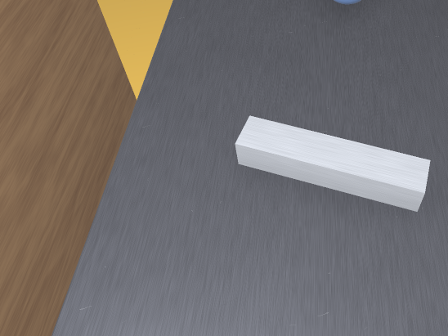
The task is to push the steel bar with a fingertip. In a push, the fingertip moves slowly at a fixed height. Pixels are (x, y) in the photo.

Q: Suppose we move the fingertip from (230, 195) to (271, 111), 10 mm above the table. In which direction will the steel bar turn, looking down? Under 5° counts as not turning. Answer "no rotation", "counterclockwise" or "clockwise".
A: clockwise
